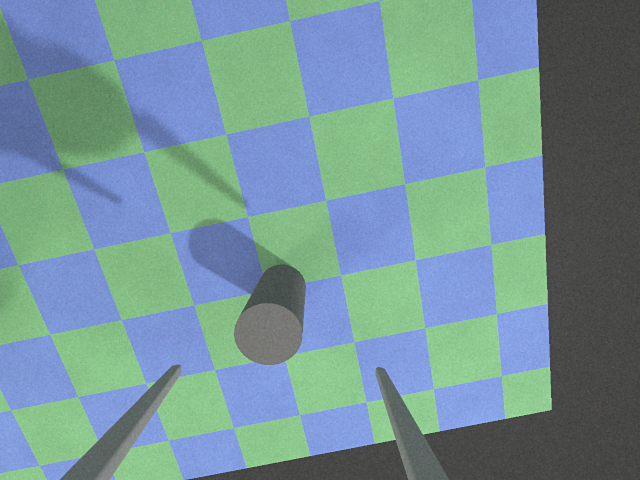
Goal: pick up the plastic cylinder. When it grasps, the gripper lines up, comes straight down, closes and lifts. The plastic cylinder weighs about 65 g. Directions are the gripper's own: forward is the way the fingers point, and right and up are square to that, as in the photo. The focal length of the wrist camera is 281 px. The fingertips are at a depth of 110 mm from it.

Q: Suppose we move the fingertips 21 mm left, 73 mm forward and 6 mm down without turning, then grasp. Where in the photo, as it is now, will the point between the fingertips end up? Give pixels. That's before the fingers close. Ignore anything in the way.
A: [259, 303]

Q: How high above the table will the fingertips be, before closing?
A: 35 mm

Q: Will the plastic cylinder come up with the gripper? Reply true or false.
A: true

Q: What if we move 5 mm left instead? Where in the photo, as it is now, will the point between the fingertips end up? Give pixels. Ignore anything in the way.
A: [266, 370]

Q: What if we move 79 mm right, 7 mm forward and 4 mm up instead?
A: [469, 352]

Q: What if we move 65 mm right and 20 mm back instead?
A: [469, 412]

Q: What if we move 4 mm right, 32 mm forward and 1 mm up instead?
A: [295, 327]

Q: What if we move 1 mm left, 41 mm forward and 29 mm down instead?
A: [286, 367]

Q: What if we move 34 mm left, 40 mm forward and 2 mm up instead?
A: [224, 315]

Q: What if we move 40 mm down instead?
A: [279, 454]

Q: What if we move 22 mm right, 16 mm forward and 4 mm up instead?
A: [332, 338]
